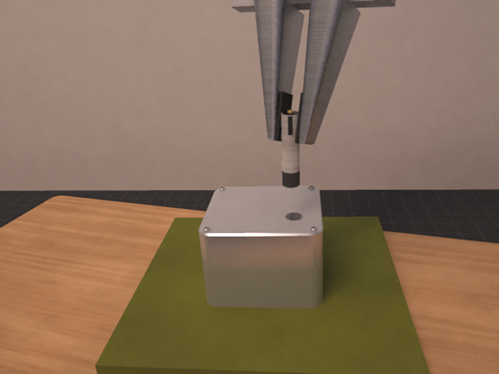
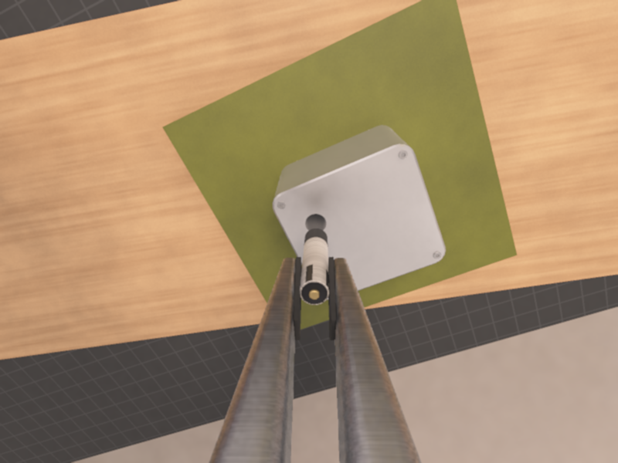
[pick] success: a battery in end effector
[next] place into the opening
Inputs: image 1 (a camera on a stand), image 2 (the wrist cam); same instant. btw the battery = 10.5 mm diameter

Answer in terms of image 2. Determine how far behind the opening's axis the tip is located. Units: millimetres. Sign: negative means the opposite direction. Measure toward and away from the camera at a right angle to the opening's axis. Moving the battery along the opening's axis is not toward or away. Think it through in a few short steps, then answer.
Image 2: tip at (316, 238), opening at (315, 223)
Image 1: tip at (291, 184), opening at (294, 216)
Let g be the gap along the axis, d the offset away from image 2's camera, and s the offset to the right in image 2
s ≈ 0.1 mm
In image 2 it looks 6.7 mm out along the axis: 0.41 g + 0.91 d = 6.7
In image 1 it looks 19.0 mm out along the axis: 0.88 g + 0.42 d + 0.19 s = 19.0
Solving: g = 23.0 mm, d = -3.0 mm
Answer: -3.0
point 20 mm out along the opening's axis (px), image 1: (293, 187)
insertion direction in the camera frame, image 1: [0.06, 0.91, 0.40]
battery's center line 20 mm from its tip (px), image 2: (315, 259)
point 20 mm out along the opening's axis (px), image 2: (315, 240)
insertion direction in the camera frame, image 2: [0.01, -0.43, 0.90]
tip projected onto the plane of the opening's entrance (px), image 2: (315, 218)
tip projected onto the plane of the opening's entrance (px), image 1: (291, 218)
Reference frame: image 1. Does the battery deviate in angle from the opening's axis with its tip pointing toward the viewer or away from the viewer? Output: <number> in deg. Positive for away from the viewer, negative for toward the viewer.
0
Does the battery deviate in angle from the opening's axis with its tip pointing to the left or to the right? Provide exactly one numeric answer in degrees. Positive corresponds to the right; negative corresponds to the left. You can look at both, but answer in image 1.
-1
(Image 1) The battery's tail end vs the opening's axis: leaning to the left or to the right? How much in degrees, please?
1° right
